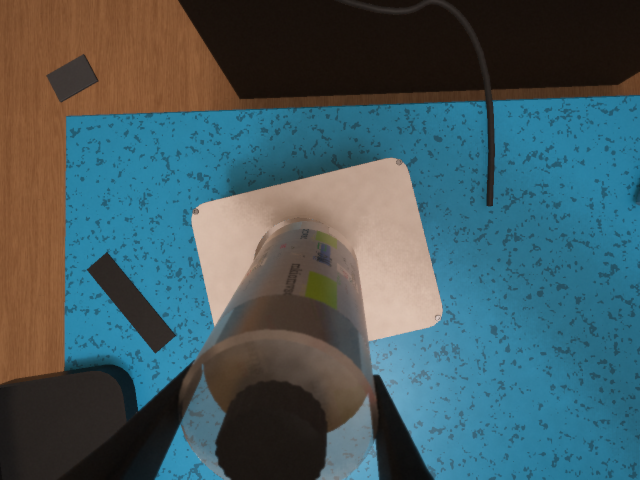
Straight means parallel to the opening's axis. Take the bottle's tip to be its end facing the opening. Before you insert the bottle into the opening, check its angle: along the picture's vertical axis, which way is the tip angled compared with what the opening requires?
Up
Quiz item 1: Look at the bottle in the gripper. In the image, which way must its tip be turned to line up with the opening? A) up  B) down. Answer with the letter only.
B
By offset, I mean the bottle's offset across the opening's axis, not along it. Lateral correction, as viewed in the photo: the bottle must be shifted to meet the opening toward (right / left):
Left
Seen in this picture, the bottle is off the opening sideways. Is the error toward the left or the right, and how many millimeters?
Toward the right, 9.4 mm
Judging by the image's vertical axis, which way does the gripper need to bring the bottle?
Up
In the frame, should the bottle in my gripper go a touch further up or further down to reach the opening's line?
up
